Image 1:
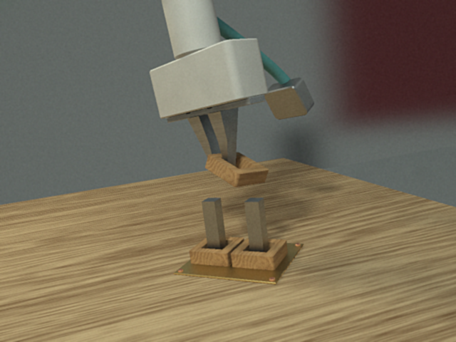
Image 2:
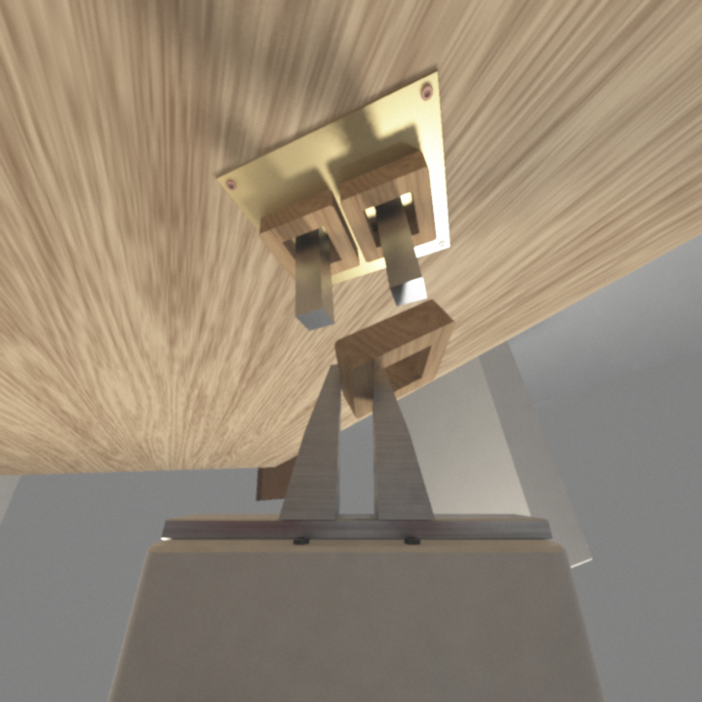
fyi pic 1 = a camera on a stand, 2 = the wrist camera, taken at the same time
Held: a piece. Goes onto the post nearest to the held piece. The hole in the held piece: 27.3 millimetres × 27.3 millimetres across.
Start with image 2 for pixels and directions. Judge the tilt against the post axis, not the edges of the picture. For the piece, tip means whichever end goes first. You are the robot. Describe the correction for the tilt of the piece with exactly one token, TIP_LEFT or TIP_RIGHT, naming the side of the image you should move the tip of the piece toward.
TIP_RIGHT
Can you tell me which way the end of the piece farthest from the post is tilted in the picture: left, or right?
Right
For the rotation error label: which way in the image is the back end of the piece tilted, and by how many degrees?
Right, 24°
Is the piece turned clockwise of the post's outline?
Yes.
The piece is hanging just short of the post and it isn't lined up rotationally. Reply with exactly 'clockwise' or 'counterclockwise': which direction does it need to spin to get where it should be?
counterclockwise
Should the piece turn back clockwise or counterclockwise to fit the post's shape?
counterclockwise
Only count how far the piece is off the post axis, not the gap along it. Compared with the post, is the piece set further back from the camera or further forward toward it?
Further back
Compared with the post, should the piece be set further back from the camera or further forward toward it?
Further forward
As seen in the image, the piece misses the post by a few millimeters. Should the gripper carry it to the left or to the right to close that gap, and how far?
To the right, 16.7 mm
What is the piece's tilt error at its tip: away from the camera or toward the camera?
The tip is off by 2° away from the camera.
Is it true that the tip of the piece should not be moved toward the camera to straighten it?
No
